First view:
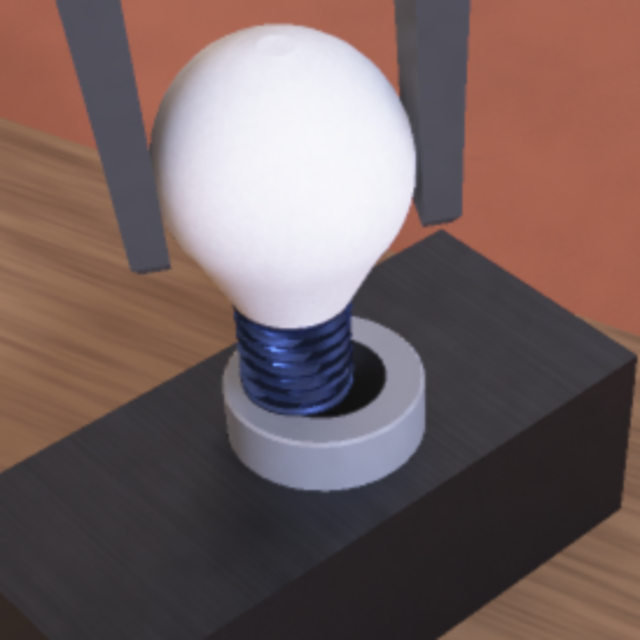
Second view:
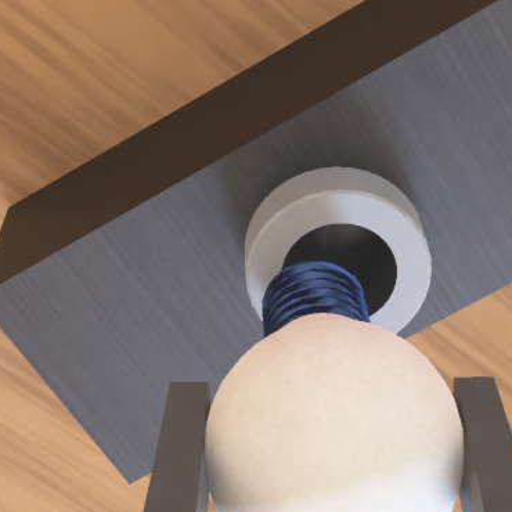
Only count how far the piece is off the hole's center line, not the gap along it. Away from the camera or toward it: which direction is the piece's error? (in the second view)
Away from the camera.
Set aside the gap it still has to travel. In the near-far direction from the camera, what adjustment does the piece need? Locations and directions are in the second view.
Move it nearer the camera.
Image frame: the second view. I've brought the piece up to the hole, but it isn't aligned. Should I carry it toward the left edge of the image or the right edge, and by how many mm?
The right edge, 4 mm
